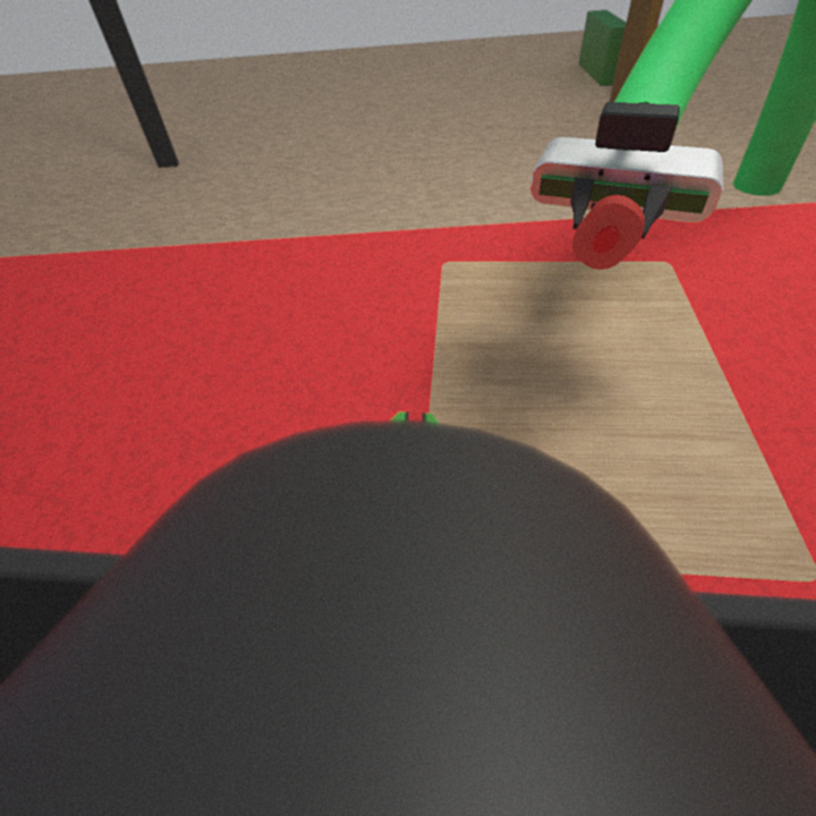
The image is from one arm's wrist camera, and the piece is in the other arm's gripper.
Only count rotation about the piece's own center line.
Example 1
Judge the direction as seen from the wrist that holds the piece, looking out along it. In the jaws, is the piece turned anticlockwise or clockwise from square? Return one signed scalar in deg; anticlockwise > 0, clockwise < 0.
28

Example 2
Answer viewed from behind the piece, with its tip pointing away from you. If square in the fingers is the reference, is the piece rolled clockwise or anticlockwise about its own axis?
Anticlockwise

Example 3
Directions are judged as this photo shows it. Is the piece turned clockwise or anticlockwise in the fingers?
Clockwise

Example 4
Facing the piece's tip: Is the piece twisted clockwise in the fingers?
Yes
